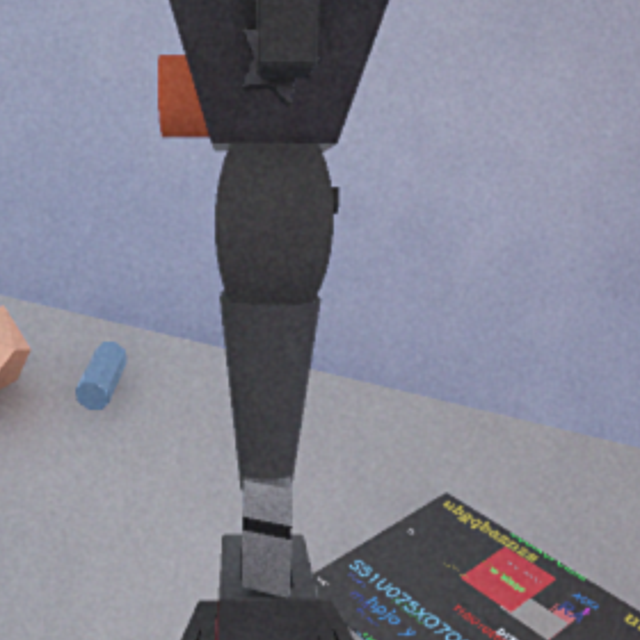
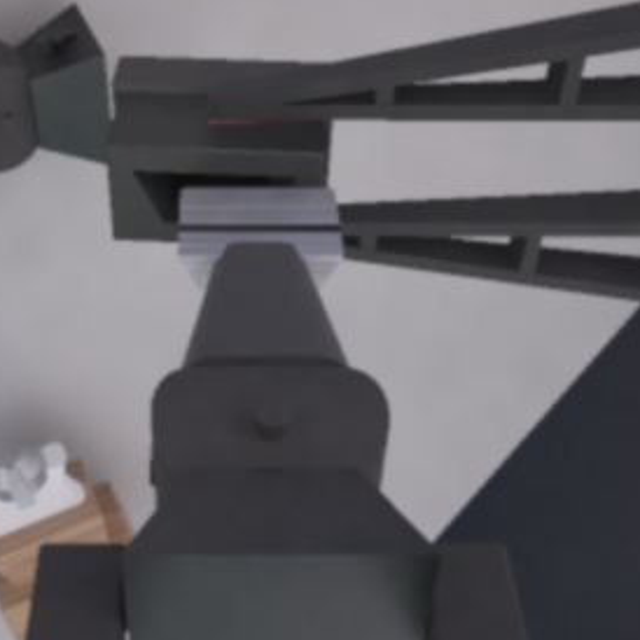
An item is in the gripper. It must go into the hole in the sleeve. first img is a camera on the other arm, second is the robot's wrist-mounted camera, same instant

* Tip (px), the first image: [263, 568]
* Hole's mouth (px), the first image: [265, 562]
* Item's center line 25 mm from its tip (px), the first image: [266, 436]
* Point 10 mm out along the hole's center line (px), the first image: [266, 513]
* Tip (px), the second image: [257, 209]
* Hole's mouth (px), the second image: [214, 199]
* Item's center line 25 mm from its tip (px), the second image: [260, 299]
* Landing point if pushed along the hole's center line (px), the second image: [257, 204]
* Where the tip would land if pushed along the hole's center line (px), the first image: [263, 576]
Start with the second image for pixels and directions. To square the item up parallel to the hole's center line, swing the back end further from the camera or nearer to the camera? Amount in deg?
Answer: 1° further
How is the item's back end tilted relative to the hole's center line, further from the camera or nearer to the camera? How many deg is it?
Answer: 1° nearer
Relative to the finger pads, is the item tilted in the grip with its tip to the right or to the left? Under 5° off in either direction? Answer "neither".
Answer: neither
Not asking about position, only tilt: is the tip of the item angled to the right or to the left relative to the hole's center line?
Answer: Left
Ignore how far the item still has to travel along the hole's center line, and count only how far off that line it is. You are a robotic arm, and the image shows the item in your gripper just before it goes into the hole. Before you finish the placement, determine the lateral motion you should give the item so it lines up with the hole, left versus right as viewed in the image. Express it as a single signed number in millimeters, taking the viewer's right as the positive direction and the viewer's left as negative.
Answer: -7.1 mm
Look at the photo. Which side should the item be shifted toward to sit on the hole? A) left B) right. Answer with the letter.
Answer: A
